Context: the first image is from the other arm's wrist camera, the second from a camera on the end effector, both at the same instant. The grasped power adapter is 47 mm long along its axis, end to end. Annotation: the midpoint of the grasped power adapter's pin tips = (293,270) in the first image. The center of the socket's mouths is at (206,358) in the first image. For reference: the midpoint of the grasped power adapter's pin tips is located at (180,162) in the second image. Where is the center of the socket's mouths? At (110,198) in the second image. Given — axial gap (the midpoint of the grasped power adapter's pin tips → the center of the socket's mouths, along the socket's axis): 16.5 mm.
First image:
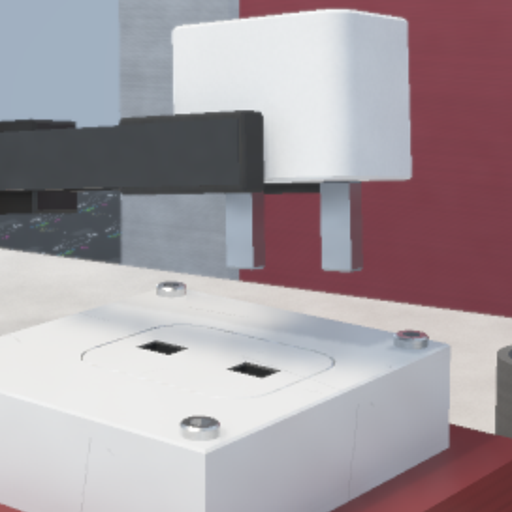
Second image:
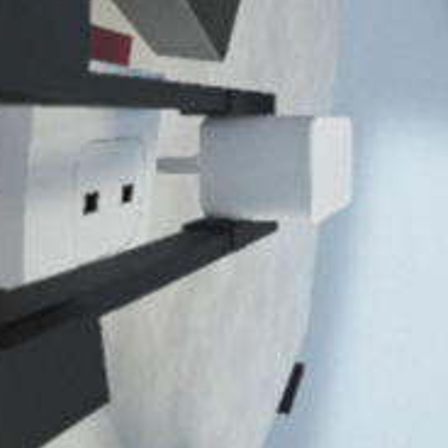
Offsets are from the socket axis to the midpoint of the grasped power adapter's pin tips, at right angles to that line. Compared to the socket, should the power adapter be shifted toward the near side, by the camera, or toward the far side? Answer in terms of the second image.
Toward the near side, 9 mm.
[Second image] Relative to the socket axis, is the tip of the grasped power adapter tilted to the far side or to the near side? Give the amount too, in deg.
Far side, 9 deg
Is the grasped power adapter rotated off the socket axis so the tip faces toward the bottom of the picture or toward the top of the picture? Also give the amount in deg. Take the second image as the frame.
Down, 7 deg
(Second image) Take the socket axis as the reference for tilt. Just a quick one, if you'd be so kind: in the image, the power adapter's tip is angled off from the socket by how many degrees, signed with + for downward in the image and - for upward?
+7°
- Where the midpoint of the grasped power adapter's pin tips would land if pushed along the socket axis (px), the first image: (292,354)
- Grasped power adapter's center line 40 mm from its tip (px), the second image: (310,164)
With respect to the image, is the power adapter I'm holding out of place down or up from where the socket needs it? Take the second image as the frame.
up
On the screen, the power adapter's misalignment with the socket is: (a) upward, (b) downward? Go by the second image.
(a) upward
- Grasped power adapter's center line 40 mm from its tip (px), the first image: (288,60)
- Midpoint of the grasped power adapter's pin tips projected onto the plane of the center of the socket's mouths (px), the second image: (131,153)
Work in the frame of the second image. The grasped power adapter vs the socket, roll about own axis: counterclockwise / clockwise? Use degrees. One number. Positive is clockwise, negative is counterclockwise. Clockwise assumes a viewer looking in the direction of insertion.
-1
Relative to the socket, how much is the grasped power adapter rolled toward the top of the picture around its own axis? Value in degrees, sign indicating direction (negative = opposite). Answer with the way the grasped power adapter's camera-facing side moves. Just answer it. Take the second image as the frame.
-1
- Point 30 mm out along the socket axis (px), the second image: (206,217)
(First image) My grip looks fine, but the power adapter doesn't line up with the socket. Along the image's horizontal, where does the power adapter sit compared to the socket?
To the right of it.
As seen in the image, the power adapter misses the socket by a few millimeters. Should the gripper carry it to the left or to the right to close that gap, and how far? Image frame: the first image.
To the left, 16 mm
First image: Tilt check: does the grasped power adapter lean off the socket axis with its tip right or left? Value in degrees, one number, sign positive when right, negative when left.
1
